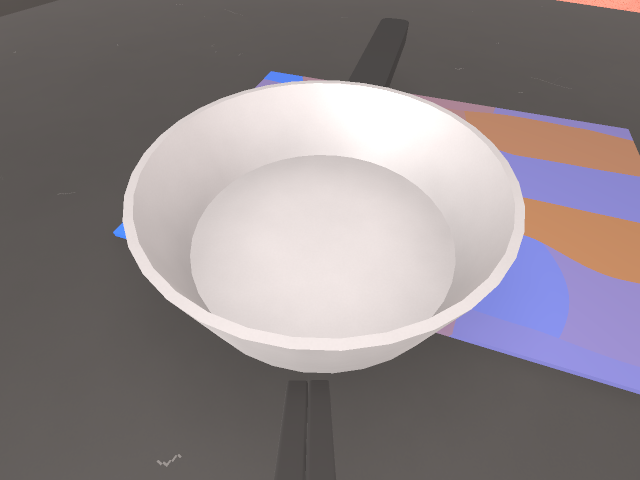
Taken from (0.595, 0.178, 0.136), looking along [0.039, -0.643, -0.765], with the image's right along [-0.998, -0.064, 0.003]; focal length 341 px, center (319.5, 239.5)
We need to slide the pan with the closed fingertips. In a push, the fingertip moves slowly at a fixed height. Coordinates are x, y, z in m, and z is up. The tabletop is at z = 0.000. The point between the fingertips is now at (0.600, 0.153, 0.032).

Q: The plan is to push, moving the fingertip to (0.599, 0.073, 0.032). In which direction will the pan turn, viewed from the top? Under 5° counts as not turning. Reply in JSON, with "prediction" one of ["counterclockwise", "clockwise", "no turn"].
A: {"prediction": "no turn"}
